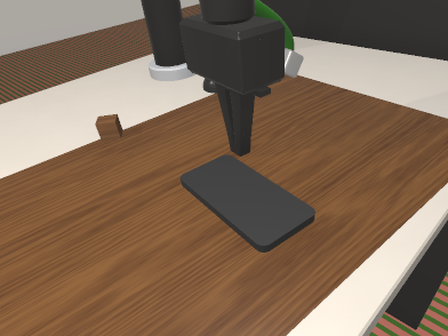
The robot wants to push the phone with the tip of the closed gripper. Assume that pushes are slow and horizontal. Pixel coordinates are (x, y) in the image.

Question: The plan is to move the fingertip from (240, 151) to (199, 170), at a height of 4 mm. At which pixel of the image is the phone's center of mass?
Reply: (242, 196)

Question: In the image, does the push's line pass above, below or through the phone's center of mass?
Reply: Above it

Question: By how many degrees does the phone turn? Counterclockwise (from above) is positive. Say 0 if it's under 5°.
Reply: 27
